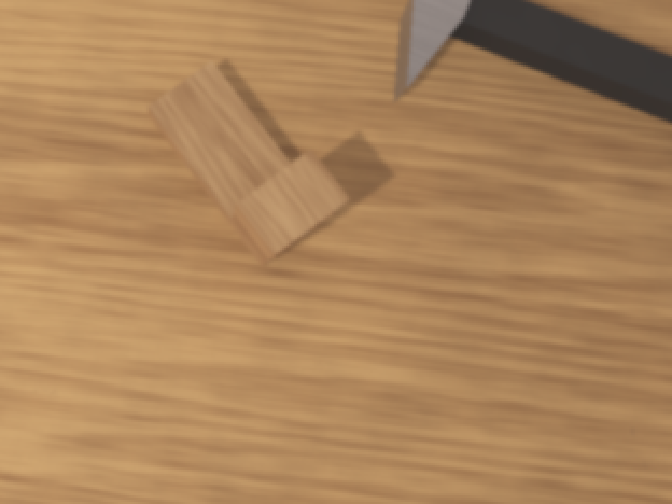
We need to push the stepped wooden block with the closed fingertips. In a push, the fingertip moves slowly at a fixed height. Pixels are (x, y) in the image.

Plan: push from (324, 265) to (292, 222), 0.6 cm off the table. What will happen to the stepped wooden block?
It slides along with almost no turn.
